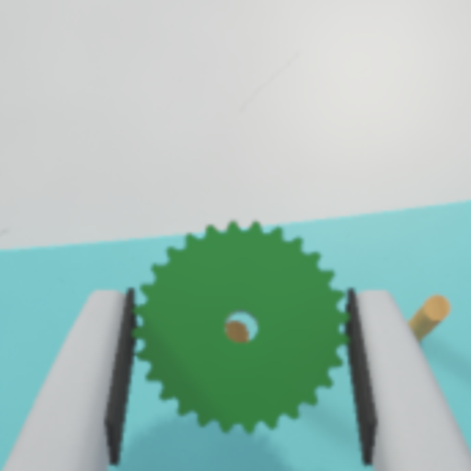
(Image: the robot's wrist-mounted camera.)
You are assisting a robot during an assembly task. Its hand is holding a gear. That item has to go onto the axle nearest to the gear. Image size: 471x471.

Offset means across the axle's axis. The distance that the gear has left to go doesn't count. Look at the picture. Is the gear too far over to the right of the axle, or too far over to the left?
right

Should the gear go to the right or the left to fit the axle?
It should go to the left.

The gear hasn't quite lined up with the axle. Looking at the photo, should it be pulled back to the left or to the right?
It should be pulled back to the left.

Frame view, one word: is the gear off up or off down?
down

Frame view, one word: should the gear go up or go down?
up
